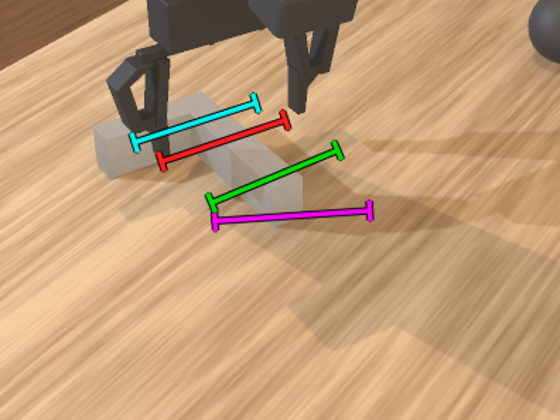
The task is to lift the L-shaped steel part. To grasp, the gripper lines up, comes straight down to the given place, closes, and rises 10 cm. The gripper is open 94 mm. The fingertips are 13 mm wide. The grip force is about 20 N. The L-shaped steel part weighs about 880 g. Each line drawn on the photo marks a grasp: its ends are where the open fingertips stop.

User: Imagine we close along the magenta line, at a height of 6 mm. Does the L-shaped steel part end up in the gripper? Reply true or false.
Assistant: false
